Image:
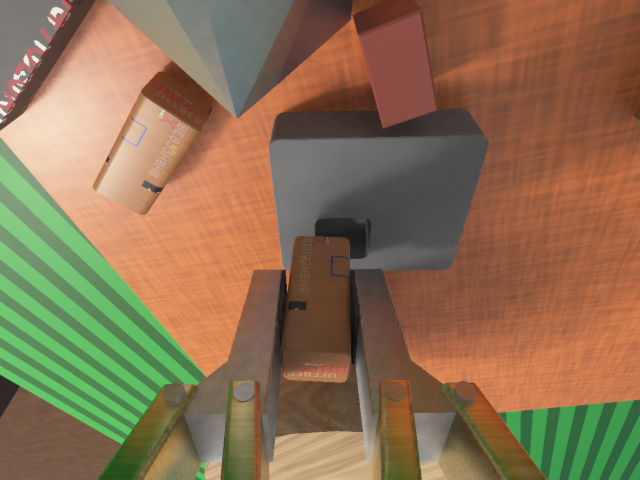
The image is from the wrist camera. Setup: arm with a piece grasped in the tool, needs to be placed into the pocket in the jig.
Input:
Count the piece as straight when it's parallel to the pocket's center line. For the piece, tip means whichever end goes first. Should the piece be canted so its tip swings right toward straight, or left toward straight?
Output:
Left
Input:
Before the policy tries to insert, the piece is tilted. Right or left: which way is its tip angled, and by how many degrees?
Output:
Right, 3 degrees
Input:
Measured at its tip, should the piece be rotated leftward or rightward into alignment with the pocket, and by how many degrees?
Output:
Leftward, 3°
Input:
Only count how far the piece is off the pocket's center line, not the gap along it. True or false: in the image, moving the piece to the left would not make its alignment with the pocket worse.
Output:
False
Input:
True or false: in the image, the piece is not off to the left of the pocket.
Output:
False
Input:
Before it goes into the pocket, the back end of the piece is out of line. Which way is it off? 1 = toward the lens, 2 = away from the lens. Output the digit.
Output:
2
